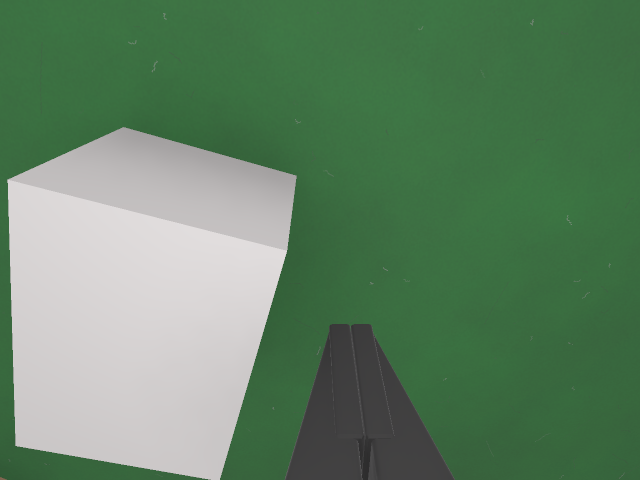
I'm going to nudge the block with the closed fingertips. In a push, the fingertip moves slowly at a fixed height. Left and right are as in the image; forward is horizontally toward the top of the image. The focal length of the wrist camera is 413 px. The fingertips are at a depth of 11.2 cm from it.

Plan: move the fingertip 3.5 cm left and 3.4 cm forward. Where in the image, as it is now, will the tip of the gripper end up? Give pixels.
(205, 237)

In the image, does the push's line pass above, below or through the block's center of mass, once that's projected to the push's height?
Above it

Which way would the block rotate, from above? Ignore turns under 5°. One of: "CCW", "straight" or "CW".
CCW

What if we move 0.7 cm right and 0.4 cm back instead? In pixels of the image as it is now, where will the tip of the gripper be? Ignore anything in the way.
(375, 363)

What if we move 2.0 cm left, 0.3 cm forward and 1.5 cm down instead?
(280, 310)

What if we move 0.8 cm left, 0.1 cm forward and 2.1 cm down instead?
(317, 302)

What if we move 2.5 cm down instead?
(343, 298)

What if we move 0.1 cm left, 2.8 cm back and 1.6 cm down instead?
(340, 383)

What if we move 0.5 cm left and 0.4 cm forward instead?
(331, 338)
